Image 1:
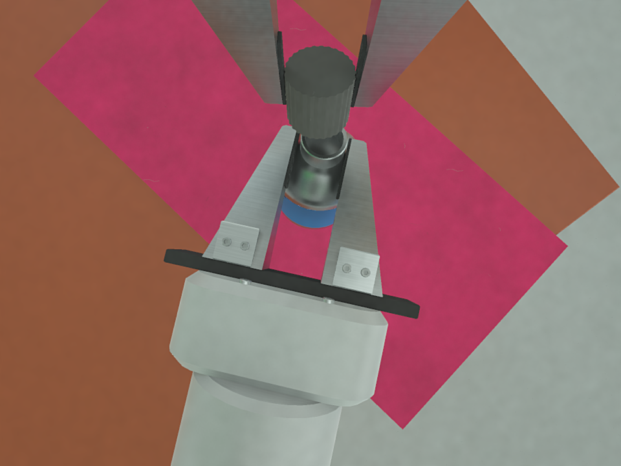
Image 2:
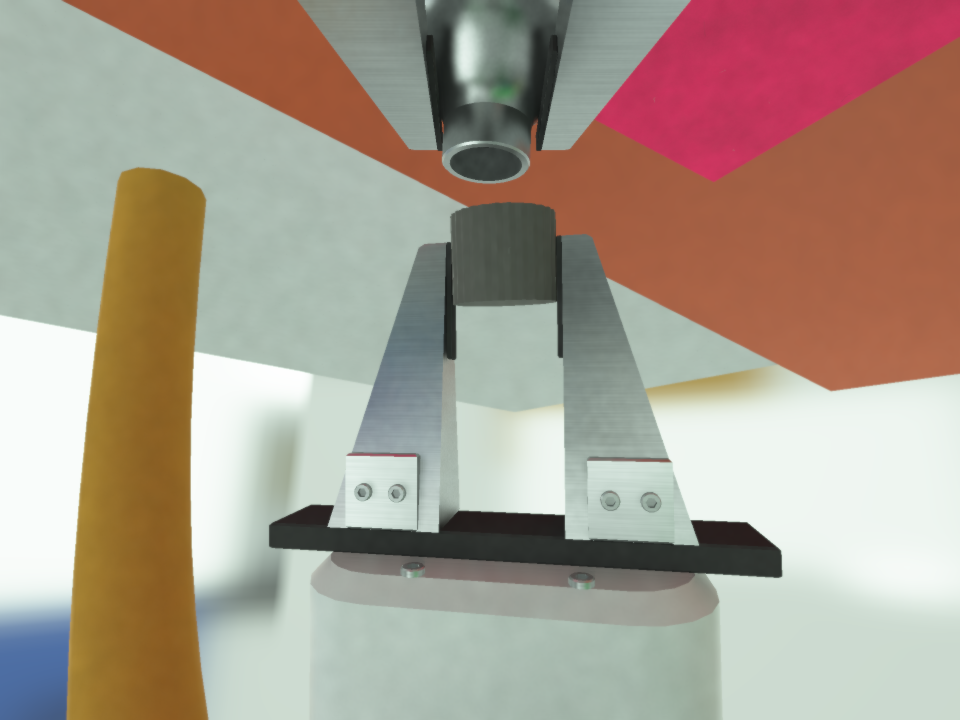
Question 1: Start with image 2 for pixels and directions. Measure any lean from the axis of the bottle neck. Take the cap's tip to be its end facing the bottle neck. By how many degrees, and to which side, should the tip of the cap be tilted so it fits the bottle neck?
4° to the right
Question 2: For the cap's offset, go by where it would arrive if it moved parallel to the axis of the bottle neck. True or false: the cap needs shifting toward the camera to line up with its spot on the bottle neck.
True
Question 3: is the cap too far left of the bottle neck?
no
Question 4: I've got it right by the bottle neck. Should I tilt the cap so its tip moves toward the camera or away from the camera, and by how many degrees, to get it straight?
Tip away from the camera, 8°
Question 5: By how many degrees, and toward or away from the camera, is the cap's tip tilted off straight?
8 degrees, toward the camera.
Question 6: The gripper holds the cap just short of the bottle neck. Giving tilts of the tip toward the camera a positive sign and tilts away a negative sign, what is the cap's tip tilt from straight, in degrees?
+8°
